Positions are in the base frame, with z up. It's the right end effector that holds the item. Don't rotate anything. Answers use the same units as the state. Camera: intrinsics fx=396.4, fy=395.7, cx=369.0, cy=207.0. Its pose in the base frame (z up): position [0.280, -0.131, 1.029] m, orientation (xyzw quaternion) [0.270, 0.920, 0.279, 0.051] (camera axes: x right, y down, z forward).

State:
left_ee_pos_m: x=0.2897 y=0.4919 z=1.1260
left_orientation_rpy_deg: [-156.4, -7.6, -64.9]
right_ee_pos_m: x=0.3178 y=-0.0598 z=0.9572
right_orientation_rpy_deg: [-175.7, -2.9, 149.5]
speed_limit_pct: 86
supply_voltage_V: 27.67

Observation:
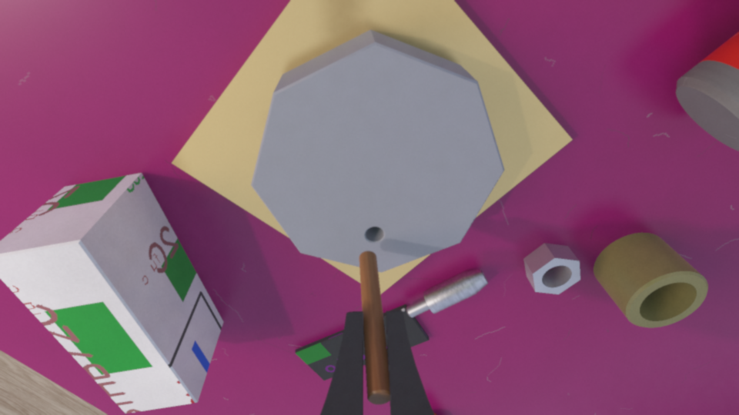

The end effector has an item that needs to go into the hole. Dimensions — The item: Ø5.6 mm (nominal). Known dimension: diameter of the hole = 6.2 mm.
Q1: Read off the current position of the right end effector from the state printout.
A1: x=0.3178 y=-0.0598 z=0.9572
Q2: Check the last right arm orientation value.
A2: [-175.7, -2.9, 149.5]
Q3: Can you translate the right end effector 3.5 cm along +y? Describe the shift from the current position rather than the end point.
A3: x=0.0000 y=0.0350 z=0.0000
